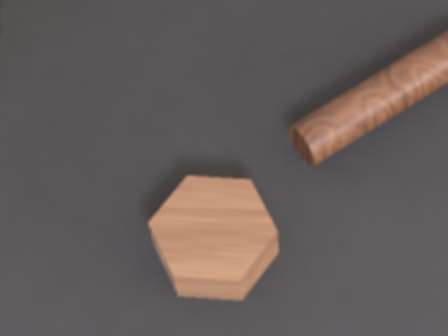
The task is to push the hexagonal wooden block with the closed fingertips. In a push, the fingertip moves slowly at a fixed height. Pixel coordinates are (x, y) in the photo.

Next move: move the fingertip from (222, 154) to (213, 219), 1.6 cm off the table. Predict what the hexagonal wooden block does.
It slides along with almost no turn.
